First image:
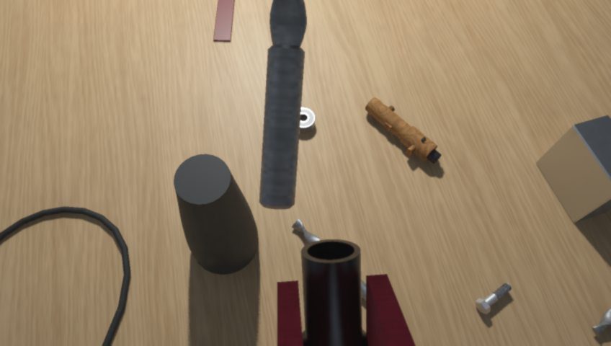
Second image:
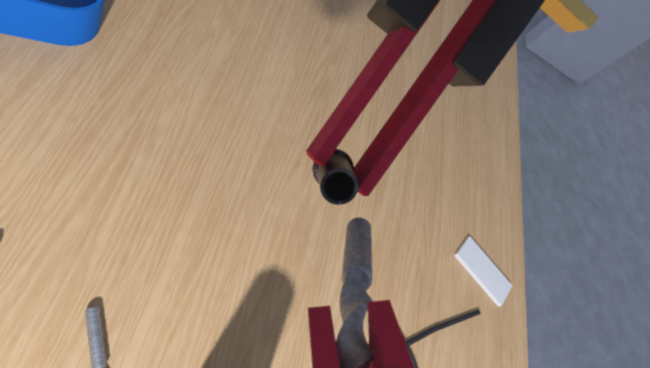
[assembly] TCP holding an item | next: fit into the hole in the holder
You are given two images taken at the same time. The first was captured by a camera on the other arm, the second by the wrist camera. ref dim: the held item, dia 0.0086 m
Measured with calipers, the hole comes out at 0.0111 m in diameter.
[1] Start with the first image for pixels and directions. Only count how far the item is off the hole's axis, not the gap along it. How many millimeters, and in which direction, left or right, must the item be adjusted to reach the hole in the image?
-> 12 mm, right

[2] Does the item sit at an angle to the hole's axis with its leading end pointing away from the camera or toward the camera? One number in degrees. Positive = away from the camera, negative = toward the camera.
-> -6

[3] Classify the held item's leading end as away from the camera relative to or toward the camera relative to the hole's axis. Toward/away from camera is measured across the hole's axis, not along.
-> away

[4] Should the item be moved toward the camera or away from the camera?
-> toward the camera

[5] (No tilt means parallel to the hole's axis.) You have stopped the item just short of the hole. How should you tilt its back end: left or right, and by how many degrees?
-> Left, 7°

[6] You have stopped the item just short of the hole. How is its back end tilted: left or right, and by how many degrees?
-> Right, 7°
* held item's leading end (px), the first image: (276,206)
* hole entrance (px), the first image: (330,250)
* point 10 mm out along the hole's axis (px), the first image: (329,209)
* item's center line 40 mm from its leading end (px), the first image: (287,36)
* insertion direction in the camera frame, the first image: [0.05, 0.97, 0.23]
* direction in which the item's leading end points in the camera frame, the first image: [-0.07, 0.99, 0.12]
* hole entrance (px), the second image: (339,186)
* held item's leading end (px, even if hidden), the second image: (358,227)
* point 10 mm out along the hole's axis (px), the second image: (342,195)
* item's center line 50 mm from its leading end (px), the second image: (356,305)
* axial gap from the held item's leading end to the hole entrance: 9 mm
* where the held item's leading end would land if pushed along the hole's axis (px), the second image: (355,218)
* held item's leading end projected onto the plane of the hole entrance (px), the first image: (279,243)

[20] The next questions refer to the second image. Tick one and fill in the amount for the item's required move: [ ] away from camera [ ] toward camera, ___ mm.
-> Toward camera, 14 mm

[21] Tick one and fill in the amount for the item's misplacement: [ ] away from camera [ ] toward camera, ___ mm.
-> Away from camera, 14 mm
